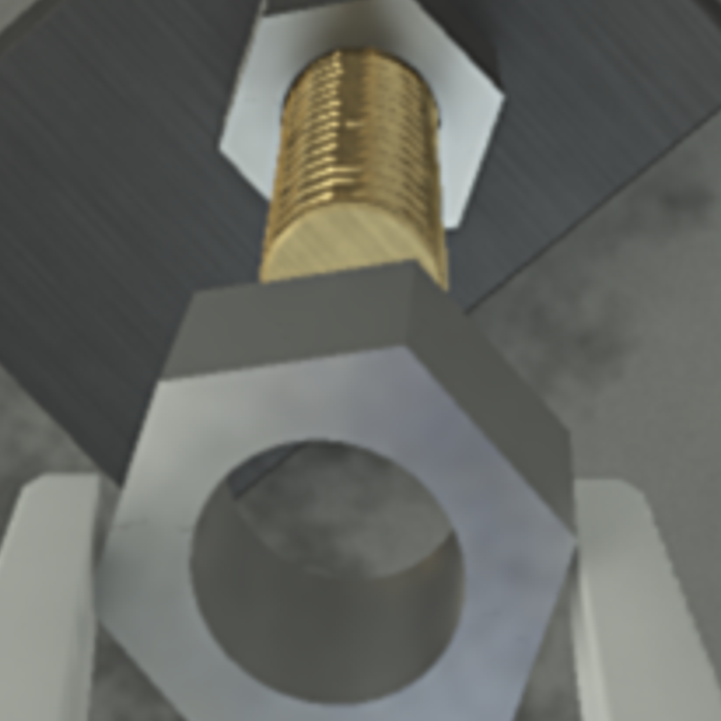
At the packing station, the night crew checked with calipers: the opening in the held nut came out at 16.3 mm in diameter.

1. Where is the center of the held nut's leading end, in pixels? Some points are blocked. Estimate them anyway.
(345, 460)
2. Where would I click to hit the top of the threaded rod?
(353, 291)
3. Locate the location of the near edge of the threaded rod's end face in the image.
(356, 209)
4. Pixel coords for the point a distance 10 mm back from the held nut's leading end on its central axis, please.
(331, 541)
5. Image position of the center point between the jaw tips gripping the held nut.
(331, 499)
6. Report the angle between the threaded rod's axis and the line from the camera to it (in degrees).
27
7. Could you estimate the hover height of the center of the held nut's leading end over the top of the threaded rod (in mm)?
34.6
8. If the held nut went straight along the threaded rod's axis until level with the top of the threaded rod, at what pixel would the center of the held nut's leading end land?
(355, 226)
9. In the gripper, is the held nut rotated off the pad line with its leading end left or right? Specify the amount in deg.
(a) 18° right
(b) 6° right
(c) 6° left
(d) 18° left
b
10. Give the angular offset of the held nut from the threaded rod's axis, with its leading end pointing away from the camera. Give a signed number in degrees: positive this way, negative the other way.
4
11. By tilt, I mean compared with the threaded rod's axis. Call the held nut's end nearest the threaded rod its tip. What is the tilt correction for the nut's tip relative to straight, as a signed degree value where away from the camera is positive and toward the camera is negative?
-4°
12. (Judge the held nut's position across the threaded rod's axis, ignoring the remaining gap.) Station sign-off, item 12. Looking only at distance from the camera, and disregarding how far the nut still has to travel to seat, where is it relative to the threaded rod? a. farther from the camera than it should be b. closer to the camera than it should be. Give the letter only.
b
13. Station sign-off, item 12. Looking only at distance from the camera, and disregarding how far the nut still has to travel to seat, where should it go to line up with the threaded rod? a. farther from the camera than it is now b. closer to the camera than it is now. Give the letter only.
a
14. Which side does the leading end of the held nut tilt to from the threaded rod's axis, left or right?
right
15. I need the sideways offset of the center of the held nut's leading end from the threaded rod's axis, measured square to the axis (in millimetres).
5.7
